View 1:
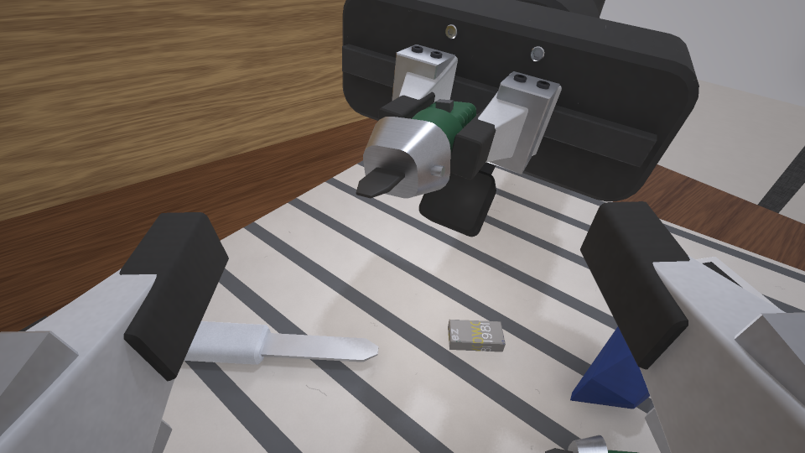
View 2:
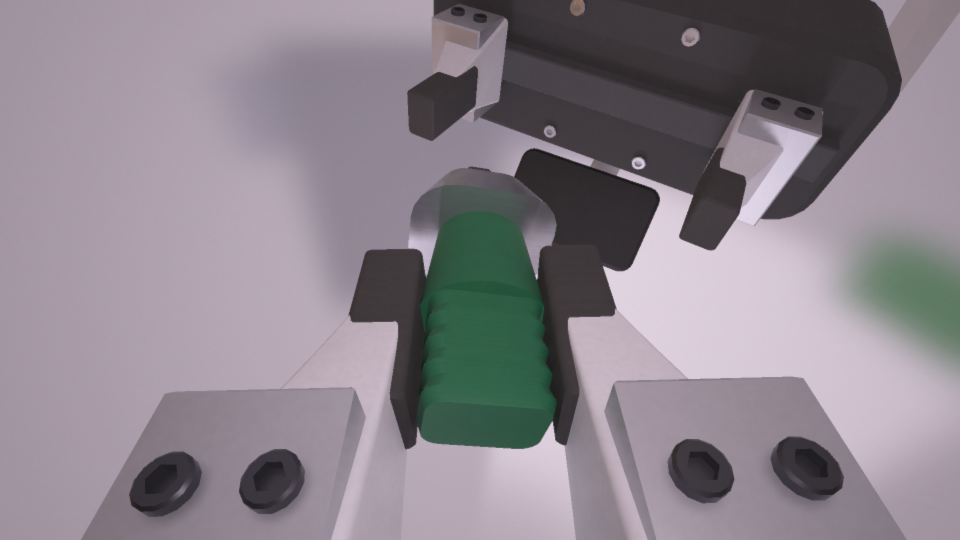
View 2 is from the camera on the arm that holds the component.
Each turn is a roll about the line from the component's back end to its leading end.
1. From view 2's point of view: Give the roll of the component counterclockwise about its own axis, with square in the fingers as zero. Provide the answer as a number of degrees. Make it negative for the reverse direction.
-11
